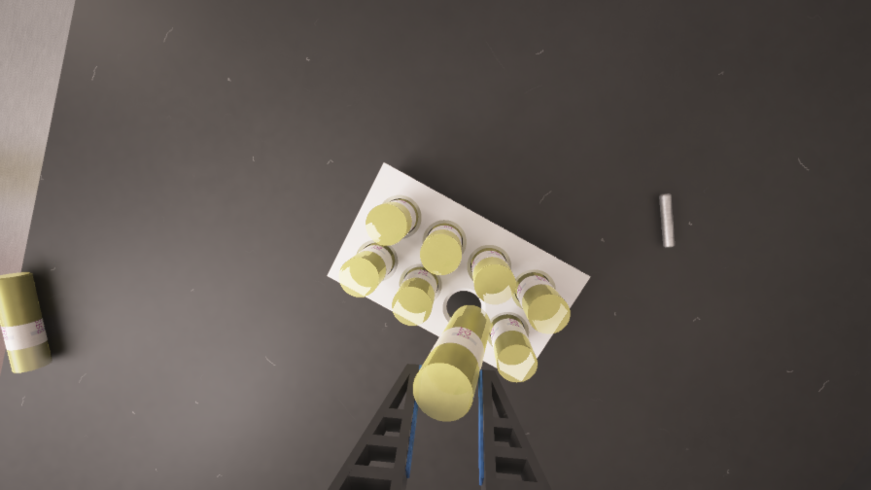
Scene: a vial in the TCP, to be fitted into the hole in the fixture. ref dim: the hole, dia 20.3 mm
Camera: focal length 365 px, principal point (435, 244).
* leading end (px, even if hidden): (471, 323)
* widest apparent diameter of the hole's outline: 36 px
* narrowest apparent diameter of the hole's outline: 34 px
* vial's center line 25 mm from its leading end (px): (463, 343)
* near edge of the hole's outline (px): (463, 291)
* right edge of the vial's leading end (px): (489, 324)
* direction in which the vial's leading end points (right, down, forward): [0.23, -0.11, 0.97]
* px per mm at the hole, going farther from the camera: 1.7
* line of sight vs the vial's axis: 20°
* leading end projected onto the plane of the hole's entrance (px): (469, 303)
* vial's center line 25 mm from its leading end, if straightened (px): (472, 346)
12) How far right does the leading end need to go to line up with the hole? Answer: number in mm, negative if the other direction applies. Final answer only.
-3.4
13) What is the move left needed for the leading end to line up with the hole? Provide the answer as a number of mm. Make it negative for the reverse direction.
3.4
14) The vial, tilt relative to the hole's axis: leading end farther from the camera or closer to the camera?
farther
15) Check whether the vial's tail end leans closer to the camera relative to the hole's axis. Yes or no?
yes
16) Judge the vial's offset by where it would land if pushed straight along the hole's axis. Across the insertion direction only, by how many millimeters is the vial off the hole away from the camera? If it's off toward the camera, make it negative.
-3.1 mm
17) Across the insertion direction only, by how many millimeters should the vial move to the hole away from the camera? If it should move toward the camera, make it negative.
+3.1 mm
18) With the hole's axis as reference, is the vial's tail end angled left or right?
left
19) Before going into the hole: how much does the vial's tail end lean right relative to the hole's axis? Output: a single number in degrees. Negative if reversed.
-9
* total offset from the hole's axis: 4.6 mm
